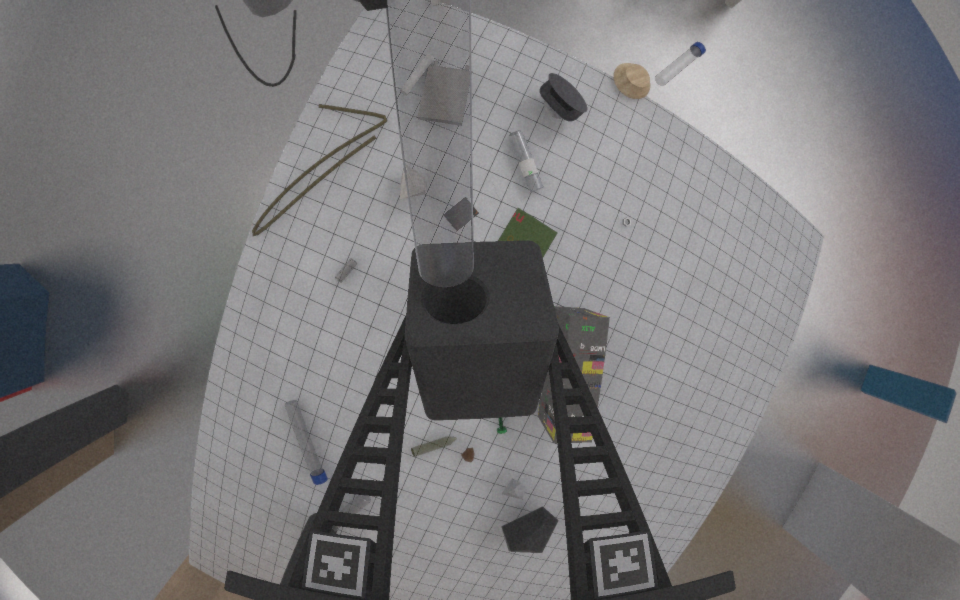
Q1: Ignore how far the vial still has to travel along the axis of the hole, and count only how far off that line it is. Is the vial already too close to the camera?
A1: No

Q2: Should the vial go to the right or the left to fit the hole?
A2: It should go to the right.

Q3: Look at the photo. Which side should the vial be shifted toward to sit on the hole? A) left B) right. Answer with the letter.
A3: B
